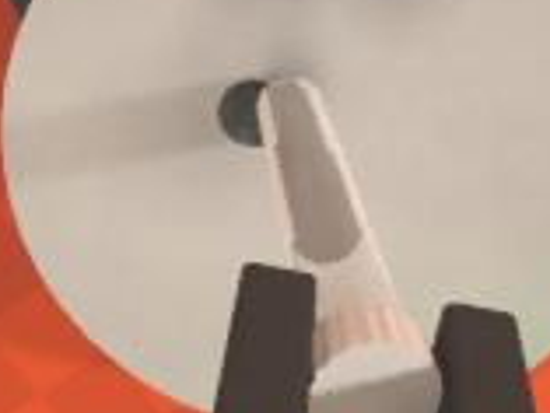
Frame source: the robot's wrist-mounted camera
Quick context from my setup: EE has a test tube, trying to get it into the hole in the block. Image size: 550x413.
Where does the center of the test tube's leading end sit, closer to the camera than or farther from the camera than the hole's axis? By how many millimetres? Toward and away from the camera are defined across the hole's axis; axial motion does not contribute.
closer, 2.7 mm

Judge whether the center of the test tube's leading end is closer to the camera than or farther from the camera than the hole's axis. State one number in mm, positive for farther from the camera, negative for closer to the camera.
-2.7

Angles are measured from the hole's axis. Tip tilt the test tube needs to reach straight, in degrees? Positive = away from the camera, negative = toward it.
-2°

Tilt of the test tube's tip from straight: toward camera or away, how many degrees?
Away, 2°

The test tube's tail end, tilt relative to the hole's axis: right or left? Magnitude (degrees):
right, 6°

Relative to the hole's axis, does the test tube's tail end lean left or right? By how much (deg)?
right, 6°

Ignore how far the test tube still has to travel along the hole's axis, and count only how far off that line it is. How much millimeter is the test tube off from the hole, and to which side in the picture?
5.3 mm to the right

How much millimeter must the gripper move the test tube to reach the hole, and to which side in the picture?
5.3 mm to the left

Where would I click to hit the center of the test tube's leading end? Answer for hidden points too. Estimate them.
(290, 106)

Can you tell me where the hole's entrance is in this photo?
(253, 113)

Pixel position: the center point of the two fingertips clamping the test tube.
(366, 347)

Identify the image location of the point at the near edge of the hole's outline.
(256, 79)

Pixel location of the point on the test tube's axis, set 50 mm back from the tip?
(328, 239)

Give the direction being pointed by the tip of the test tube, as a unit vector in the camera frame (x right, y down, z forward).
[-0.14, -0.39, 0.91]

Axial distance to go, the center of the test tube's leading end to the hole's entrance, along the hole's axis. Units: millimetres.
2.6 mm

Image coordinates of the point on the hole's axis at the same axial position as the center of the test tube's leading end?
(252, 119)

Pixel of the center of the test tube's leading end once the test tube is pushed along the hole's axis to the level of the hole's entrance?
(290, 100)
